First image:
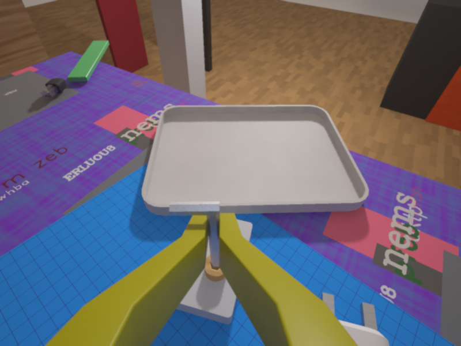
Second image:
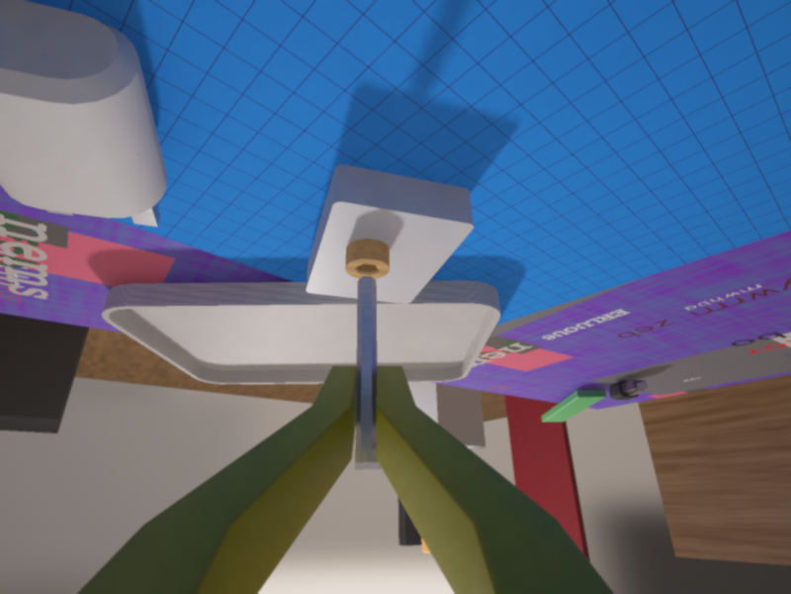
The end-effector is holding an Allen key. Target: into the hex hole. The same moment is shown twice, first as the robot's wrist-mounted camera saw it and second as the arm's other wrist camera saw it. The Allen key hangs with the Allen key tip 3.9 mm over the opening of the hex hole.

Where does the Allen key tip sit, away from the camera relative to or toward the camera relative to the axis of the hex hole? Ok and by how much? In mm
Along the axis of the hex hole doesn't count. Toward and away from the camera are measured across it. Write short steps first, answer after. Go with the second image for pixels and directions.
The second image: tip at [366, 279], hex hole at [367, 269]
The first image: tip at [216, 262], hex hole at [216, 264]
Let g be the gap along the axis, d the offset away from the second image's camera, and s the offset to the right in the second image
s ≈ -0.1 mm
In the second image it looks 3.2 mm out along the axis: 0.88 g + 0.47 d = 3.2
In the first image it looks 1.0 mm out along the axis: 0.42 g + 0.91 d + 0.08 s = 1.0
Solving: g = 4.0 mm, d = -0.8 mm
Answer: Toward, 0.8 mm
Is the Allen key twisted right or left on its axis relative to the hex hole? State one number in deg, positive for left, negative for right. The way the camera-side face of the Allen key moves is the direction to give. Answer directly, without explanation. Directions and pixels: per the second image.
16
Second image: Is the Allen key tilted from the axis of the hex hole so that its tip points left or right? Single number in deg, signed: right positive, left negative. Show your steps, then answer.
Tip at [366, 279]
50 mm back along its center line: [366, 444]
If it were straight, that would be at [364, 444]
The difference has a component of 2.5 px right
At about 3.69 px/mm, that's 2.5 / 3.69 = 0.7 mm
Its rear end leans asin(0.7 / 50) = 1° that way, so its tip points left
Answer: -1
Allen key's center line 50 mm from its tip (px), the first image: [212, 212]
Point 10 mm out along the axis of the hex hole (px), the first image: [215, 256]
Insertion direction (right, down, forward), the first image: [-0.02, 0.71, 0.71]
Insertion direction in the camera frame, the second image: [-0.01, -0.90, 0.44]
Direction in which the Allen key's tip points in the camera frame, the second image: [-0.02, -0.90, 0.43]
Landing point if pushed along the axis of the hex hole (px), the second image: [367, 268]
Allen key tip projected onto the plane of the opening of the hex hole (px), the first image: [216, 265]
